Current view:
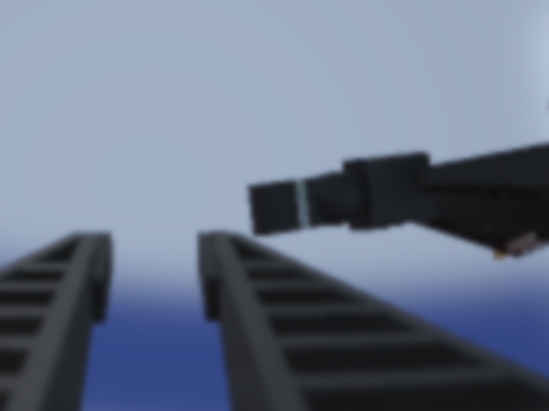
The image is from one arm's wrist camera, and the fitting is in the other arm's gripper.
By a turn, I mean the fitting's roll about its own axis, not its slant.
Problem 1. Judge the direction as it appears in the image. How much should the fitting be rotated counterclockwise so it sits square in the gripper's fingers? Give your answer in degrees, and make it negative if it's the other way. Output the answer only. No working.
19.4

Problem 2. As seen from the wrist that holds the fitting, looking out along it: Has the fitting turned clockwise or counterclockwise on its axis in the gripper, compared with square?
Counterclockwise

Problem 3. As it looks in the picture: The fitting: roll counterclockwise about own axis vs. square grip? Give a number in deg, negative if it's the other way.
-19.4

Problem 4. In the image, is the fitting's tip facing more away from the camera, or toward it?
Toward

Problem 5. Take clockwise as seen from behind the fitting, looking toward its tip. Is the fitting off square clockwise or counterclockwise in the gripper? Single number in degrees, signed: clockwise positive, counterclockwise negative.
-19.4
